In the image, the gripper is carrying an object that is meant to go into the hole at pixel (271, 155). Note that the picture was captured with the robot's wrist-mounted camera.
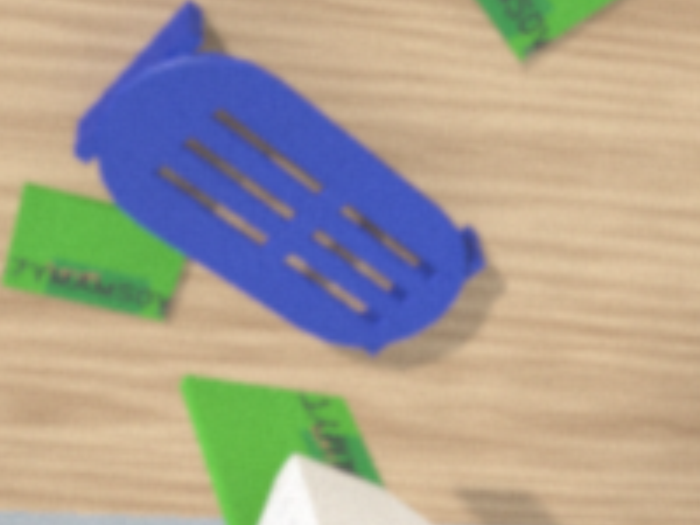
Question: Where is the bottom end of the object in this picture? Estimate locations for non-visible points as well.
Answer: x=264, y=390
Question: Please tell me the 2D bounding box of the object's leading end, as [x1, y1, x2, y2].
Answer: [178, 372, 343, 406]
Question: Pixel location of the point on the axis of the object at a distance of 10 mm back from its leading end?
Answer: x=285, y=443
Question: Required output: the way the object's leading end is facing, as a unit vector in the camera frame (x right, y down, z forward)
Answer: [-0.34, -0.69, 0.64]
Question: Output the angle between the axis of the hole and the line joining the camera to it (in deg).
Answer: 33
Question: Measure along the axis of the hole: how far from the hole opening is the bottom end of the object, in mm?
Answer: 61 mm
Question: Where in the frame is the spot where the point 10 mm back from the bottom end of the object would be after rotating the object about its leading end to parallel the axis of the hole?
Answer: x=266, y=444
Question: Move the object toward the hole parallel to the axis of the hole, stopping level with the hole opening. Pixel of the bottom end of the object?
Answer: x=252, y=141
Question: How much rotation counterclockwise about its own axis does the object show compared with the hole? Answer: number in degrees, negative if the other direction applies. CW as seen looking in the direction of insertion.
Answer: 17
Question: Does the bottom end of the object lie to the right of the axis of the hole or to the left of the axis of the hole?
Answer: Left
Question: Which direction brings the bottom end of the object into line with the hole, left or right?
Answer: Right
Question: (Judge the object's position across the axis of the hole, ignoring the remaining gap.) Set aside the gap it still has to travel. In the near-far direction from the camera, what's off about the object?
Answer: It's too near the camera.
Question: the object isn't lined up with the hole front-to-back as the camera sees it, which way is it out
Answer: forward, toward the camera
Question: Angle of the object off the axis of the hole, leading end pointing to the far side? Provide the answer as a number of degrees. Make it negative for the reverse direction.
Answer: -1
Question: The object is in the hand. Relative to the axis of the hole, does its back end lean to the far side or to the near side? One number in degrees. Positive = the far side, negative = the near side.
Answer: 1
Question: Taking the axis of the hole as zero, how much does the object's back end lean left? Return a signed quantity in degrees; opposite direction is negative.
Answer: -14
